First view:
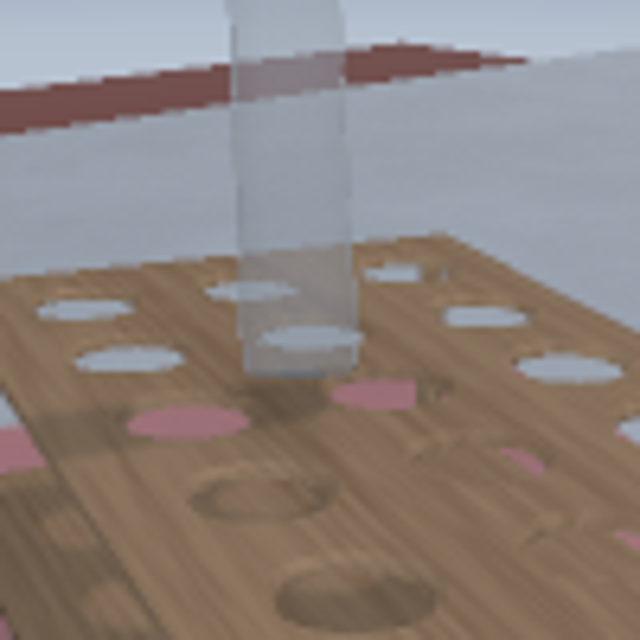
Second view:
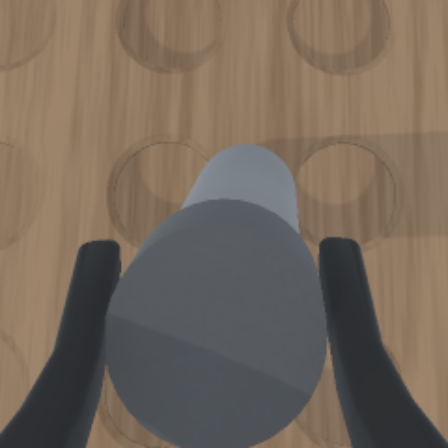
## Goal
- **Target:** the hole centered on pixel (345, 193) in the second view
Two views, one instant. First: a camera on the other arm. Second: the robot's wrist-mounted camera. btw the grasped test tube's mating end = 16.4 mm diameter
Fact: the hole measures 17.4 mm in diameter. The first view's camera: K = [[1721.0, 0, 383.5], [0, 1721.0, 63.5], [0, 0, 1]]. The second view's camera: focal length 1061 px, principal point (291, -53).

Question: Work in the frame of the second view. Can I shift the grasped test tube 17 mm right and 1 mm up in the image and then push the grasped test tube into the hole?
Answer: Not yet. Tilt the grasped test tube's tail end 3° right and 15° up in the image, pivoting on its tip. Then make that move, and push it straight in.
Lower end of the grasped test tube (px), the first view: (300, 374)
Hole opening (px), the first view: (187, 413)
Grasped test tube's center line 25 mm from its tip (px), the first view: (293, 199)
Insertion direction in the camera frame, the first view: [0.00, 0.99, 0.14]
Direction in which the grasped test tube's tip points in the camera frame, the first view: [0.05, 0.99, -0.12]
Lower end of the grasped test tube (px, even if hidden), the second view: (246, 193)
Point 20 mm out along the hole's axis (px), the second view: (360, 178)
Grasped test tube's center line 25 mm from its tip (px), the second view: (240, 221)
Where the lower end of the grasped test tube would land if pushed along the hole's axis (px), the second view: (245, 196)
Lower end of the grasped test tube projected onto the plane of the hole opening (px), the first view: (300, 396)
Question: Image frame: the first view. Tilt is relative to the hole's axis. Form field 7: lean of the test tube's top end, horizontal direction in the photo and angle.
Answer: Left, 2°
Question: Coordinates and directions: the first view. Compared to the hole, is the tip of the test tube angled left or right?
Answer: Right.
